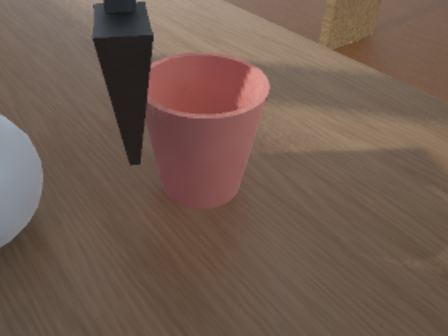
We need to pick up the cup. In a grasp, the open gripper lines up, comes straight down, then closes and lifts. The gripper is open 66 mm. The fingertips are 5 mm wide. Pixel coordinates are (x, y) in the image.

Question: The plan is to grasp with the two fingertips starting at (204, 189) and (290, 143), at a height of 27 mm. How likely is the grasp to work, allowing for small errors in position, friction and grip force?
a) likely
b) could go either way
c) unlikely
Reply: c
